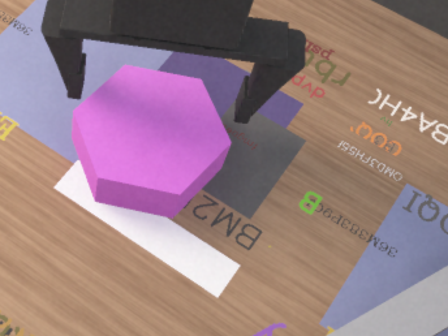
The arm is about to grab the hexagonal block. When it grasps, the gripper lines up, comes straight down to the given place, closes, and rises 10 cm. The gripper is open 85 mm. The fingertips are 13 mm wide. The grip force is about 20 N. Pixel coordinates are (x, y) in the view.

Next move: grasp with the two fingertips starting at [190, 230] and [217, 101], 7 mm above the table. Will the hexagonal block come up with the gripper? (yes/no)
no
